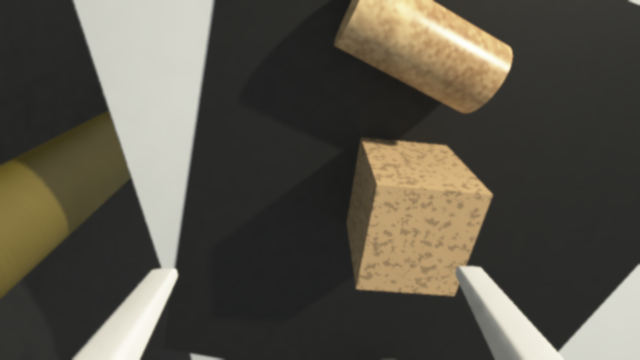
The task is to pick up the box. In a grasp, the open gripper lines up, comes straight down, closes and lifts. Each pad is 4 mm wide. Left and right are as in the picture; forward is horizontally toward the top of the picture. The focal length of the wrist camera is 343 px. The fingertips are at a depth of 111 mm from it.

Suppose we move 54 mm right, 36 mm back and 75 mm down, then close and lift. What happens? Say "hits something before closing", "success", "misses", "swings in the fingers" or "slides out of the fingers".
success

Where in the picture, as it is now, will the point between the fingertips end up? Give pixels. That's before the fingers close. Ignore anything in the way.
[411, 228]

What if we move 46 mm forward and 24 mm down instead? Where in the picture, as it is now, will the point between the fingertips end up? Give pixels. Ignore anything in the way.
[316, 112]

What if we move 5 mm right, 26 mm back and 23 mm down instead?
[329, 281]
